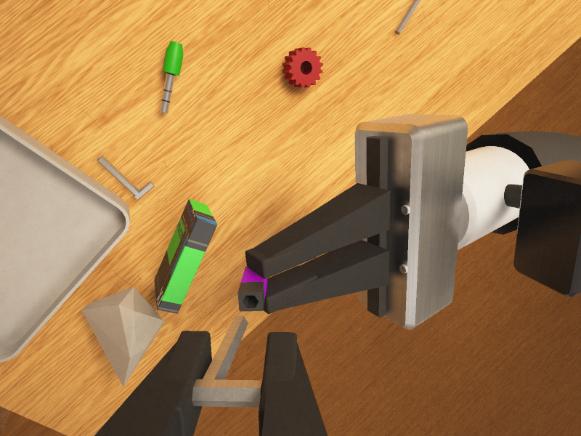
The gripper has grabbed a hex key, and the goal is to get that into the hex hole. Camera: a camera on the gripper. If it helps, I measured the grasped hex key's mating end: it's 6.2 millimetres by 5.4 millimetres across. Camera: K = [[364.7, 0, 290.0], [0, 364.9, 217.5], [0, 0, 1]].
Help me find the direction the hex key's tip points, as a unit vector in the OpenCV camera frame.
[0.07, -0.16, 0.98]
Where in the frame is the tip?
(240, 322)
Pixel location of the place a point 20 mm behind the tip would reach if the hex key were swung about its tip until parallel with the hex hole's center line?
(231, 360)
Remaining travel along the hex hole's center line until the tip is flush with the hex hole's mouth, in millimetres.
15.5 mm
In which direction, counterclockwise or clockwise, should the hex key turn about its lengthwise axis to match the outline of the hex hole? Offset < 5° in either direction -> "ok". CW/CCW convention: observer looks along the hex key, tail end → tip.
ok
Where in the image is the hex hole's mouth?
(250, 301)
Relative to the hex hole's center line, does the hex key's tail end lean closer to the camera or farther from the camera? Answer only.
Closer
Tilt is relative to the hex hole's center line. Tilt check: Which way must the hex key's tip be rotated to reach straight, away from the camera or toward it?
The tip must be rotated 7.8° toward the camera.
